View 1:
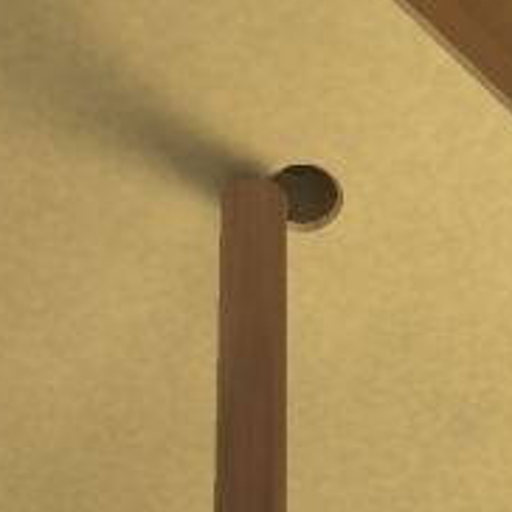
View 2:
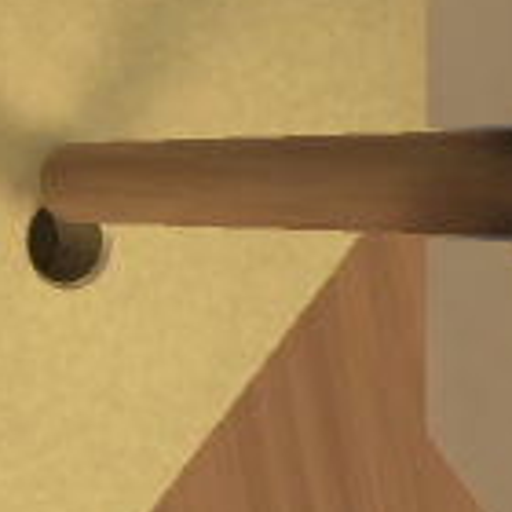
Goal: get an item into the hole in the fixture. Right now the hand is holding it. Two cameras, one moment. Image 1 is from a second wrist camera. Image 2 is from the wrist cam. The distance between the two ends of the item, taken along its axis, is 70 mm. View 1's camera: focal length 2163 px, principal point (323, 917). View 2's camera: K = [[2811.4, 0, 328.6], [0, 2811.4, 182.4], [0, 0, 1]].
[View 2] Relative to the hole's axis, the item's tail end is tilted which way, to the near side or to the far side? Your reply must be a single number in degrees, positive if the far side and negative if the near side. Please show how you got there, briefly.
Tip at (73, 182)
30 mm back along its center line: (364, 182)
If it were straight, that would be at (422, 174)
The difference has a component of 55.6 px to the near side
At about 19.18 px/mm, that's 55.6 / 19.18 = 2.9 mm
Its tail end leans asin(2.9 / 30) = 6° that way, so its tip points to the far side
=> -6
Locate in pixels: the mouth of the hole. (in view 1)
(302, 198)
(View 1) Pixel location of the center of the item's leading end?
(254, 198)
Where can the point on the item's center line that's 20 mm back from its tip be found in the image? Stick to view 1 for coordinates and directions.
(251, 447)
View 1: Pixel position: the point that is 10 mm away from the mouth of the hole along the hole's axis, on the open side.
(300, 305)
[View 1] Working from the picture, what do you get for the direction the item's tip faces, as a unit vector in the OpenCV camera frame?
[-0.01, -0.88, 0.48]
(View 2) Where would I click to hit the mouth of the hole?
(69, 240)
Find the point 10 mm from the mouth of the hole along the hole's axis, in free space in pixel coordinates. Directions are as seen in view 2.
(171, 241)
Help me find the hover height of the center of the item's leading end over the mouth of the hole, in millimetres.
0.3 mm
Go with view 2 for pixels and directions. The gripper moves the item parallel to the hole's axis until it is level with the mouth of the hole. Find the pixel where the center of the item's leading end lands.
(70, 182)
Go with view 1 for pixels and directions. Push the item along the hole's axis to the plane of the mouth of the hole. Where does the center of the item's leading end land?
(254, 195)
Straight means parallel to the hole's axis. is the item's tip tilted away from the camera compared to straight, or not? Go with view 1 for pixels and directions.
no
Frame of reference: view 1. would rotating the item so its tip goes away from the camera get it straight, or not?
yes
